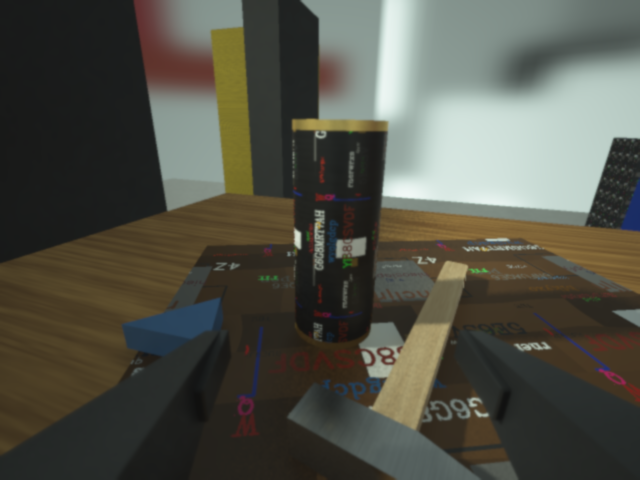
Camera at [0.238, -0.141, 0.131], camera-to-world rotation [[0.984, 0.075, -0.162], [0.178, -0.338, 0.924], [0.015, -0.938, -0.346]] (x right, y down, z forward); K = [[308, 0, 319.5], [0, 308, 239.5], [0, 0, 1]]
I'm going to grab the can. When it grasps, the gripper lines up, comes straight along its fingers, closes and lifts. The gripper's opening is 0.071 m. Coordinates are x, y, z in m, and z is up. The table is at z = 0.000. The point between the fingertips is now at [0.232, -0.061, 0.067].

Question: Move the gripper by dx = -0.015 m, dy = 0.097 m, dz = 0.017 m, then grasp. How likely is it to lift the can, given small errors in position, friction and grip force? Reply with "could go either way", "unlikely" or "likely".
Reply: likely
